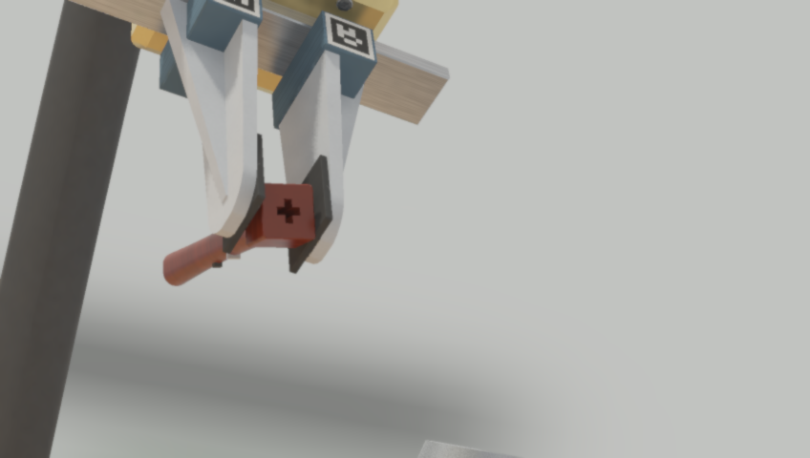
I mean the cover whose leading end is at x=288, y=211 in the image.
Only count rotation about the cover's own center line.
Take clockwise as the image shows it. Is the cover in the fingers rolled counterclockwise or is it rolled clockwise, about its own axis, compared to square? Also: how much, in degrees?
16° counterclockwise
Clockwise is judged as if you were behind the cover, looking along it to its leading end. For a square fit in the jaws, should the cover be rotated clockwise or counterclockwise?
Counterclockwise
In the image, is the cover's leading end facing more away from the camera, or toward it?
Toward
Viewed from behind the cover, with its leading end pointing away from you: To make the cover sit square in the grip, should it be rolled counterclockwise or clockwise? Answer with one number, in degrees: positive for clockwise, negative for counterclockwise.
-16
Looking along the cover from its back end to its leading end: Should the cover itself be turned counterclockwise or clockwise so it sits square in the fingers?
Counterclockwise
